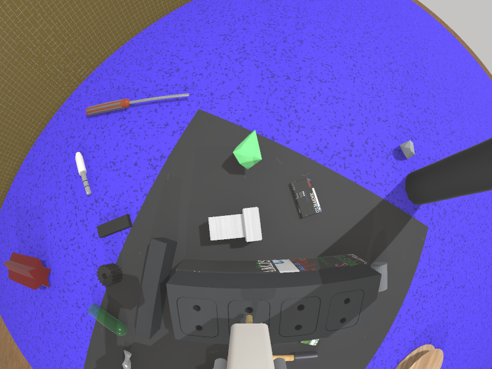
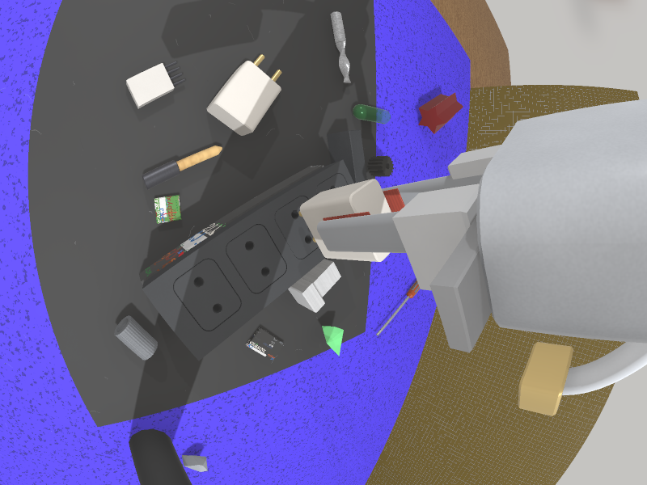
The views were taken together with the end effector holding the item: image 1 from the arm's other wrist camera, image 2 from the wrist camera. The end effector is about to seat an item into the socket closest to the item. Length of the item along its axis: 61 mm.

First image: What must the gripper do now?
It's lined up and straight, so guide it straight in.
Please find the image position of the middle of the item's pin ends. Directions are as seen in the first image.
(249, 327)
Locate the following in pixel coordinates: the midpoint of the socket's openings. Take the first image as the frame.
(248, 320)
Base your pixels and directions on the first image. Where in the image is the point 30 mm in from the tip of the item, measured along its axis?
(249, 356)
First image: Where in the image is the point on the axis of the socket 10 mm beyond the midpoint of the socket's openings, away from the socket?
(249, 328)
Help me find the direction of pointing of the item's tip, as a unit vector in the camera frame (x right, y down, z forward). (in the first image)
[0.00, 0.01, 1.00]
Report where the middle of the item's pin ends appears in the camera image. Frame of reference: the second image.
(308, 226)
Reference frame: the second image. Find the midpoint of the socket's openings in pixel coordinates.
(302, 227)
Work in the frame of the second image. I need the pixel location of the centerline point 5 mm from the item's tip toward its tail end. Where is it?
(312, 226)
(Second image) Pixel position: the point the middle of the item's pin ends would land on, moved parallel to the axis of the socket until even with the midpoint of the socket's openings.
(301, 227)
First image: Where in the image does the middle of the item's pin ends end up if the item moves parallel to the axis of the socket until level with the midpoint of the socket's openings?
(248, 320)
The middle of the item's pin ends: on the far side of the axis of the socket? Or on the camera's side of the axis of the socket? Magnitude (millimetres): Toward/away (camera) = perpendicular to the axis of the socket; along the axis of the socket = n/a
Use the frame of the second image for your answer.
Camera's side, 0.1 mm
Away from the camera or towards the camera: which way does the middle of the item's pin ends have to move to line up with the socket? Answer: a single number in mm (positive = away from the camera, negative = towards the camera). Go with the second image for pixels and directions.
0.1
